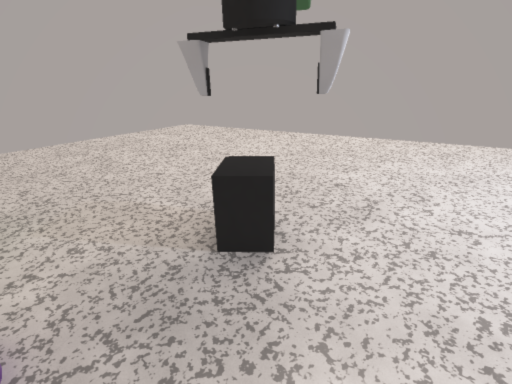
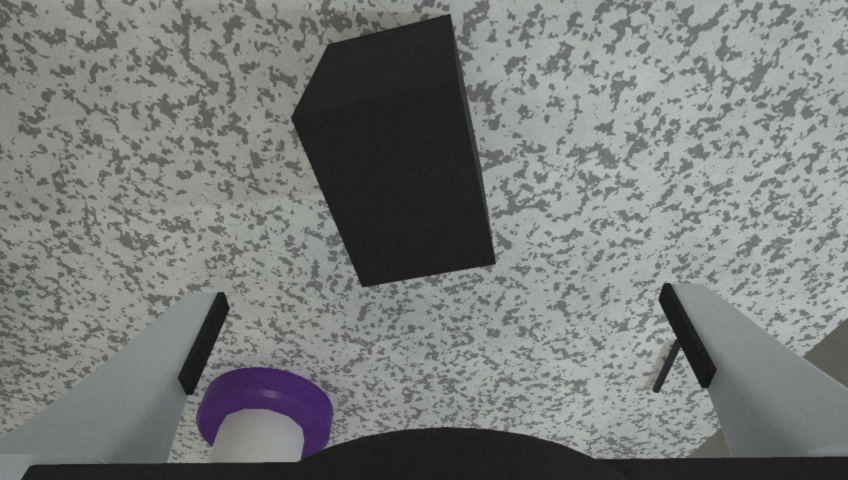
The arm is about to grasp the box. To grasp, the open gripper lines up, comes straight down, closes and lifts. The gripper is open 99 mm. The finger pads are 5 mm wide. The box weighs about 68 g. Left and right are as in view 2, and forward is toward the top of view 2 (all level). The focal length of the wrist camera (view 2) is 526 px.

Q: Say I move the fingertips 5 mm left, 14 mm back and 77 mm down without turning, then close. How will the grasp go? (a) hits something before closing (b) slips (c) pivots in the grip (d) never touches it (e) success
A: e

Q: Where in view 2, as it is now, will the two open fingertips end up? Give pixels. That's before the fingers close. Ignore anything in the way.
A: [288, 179] and [561, 172]

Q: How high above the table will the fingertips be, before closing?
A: 57 mm
